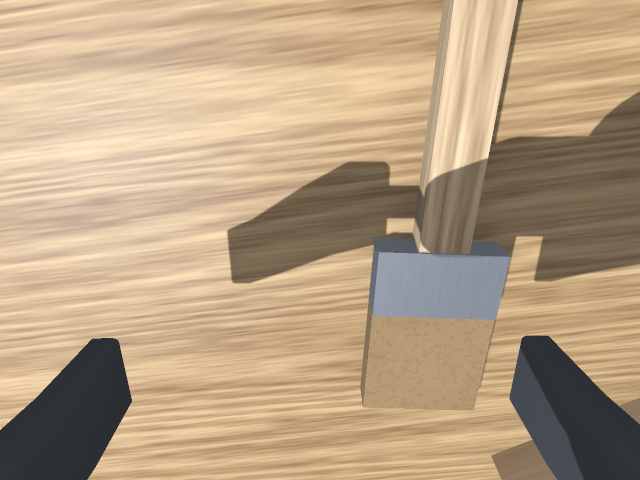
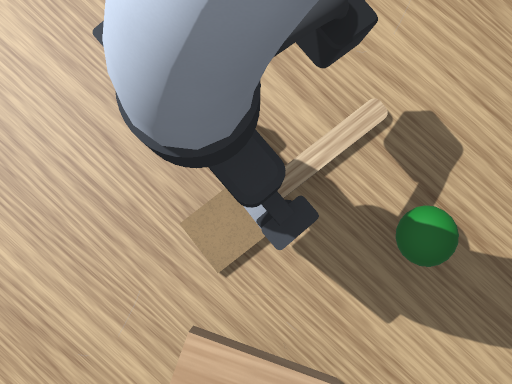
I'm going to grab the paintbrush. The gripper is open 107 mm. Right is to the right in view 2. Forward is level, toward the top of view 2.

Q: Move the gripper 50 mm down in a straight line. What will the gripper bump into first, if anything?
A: The paintbrush
